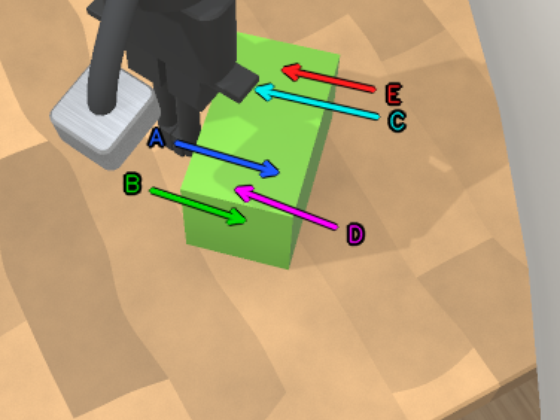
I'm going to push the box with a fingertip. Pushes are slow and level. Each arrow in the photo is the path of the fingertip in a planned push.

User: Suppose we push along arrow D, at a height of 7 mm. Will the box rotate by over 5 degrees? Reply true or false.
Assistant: true
